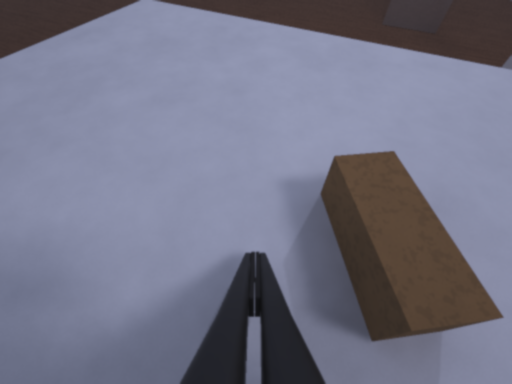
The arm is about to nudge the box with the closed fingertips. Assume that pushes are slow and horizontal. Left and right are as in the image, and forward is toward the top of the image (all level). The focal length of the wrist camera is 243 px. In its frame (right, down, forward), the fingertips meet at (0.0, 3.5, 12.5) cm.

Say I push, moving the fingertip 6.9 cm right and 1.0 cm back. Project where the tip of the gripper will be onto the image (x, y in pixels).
(395, 278)

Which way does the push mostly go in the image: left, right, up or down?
right

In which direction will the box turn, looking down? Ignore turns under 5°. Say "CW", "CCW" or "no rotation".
CCW
